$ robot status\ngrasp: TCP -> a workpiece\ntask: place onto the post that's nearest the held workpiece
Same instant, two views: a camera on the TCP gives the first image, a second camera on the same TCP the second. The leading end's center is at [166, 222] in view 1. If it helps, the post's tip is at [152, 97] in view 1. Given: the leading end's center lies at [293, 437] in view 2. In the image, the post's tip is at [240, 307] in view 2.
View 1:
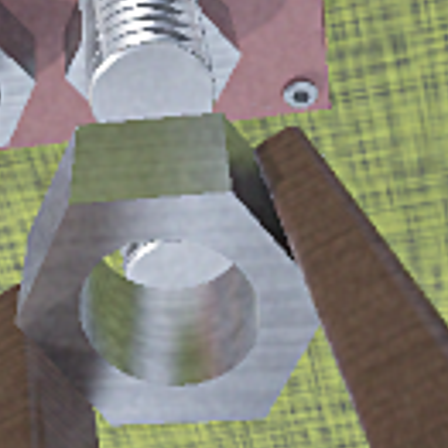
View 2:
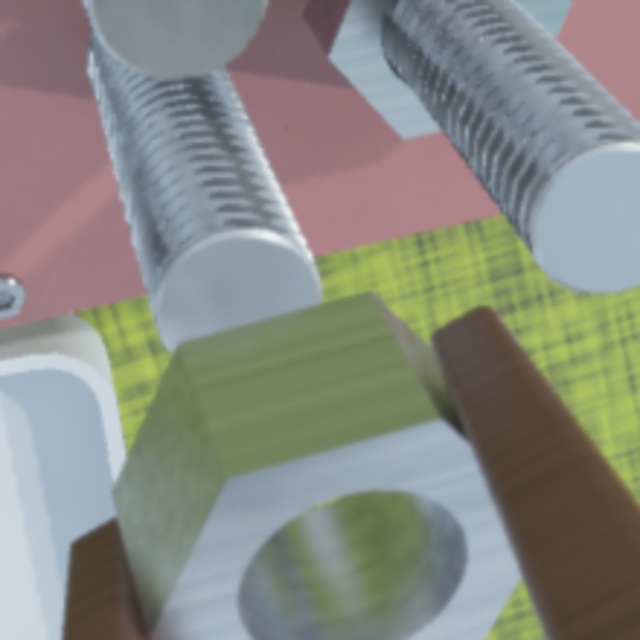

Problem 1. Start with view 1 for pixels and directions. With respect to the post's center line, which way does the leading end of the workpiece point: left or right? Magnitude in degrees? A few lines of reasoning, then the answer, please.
Leading end at [166, 222]
10 mm back along its center line: [168, 287]
If it were straight, that would be at [176, 299]
The difference has a component of 6.9 px left
At about 10.36 px/mm, that's 6.9 / 10.36 = 0.7 mm
Its rear end leans asin(0.7 / 10) = 4° that way, so its leading end points right
=> right, 4 degrees
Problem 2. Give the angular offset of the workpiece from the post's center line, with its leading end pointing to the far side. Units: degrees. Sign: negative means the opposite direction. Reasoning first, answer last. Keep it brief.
Leading end at [166, 222]
10 mm back along its center line: [168, 287]
If it were straight, that would be at [176, 299]
The difference has a component of 11.0 px to the near side
At about 7.44 px/mm, that's 11.0 / 7.44 = 1.5 mm
Its rear end leans asin(1.5 / 10) = 9° that way, so its leading end points to the far side
=> 9
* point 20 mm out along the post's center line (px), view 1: [169, 221]
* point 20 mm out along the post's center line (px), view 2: [290, 450]
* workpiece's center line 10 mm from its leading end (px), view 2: [336, 539]
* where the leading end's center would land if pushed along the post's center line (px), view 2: [243, 300]
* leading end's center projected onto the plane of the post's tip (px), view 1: [149, 102]
